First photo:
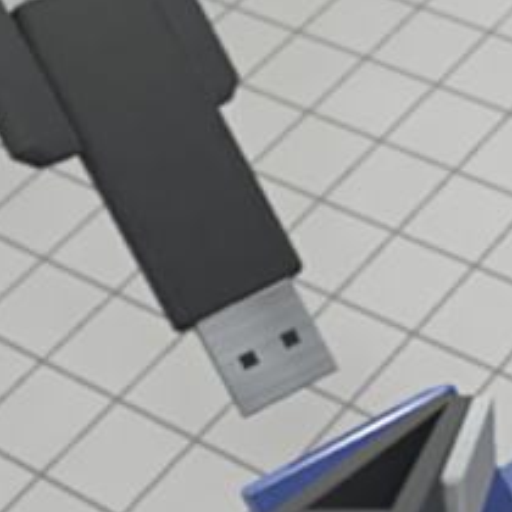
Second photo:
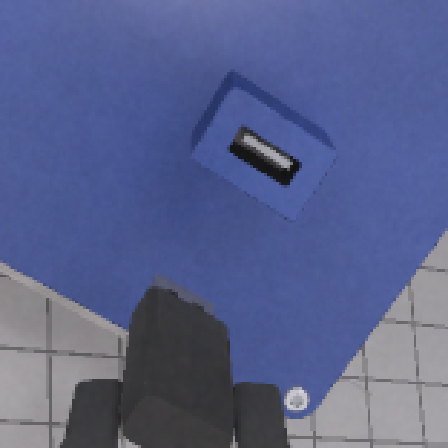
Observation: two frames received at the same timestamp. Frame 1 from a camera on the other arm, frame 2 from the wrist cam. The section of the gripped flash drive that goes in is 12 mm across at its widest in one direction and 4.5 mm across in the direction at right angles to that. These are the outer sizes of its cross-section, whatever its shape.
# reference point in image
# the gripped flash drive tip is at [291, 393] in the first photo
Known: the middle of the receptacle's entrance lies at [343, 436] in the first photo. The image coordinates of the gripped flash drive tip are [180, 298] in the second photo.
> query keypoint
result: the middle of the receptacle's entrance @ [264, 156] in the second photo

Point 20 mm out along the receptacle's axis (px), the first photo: [248, 260]
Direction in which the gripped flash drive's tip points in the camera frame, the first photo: [0.46, 0.88, 0.09]
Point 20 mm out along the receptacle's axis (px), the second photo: [272, 188]
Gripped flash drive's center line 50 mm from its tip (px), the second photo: [177, 430]
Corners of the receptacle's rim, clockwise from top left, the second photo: [242, 124], [302, 163], [286, 188], [226, 150]
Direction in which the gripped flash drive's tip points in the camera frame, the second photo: [-0.07, -0.50, 0.87]
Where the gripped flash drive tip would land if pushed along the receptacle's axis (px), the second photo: [180, 286]
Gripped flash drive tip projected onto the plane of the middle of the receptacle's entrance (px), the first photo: [316, 439]
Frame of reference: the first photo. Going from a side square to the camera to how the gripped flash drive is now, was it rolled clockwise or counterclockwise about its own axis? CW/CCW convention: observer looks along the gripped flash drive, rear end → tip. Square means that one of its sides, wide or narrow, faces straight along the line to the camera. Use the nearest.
Counterclockwise
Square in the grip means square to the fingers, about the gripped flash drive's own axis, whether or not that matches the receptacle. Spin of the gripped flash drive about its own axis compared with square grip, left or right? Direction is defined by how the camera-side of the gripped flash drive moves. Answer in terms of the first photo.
Left
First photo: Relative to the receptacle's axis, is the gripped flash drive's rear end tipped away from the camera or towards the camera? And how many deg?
0 degrees
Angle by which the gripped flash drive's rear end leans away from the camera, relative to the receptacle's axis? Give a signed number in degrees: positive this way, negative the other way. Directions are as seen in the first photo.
0
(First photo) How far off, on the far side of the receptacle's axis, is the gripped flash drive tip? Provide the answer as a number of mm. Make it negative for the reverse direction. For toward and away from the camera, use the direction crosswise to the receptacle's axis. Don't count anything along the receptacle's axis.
28.4
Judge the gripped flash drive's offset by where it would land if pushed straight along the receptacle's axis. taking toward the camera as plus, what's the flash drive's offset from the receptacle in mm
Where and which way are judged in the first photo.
-28.4 mm
